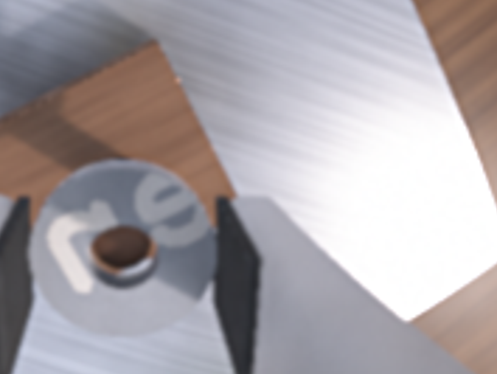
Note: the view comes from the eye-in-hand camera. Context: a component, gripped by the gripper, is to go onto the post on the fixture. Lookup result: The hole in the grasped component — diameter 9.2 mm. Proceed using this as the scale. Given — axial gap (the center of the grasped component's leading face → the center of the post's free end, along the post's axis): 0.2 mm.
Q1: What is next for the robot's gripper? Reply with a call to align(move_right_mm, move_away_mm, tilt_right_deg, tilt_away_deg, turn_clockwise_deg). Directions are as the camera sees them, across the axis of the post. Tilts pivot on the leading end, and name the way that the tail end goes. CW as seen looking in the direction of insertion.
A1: align(-0.1, 0.1, 0, 0, 0)
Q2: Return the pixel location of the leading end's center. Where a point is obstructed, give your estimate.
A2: [123, 244]
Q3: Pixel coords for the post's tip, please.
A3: [122, 244]
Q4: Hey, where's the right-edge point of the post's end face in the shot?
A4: [151, 244]
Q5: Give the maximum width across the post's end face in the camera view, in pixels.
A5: 58 px
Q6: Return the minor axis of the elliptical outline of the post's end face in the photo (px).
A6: 53 px
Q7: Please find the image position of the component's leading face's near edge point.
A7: [122, 159]
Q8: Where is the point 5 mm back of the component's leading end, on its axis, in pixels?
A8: [123, 257]
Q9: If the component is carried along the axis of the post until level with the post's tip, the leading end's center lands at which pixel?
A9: [123, 243]
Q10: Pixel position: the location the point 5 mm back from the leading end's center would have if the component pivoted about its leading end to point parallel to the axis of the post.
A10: [123, 257]
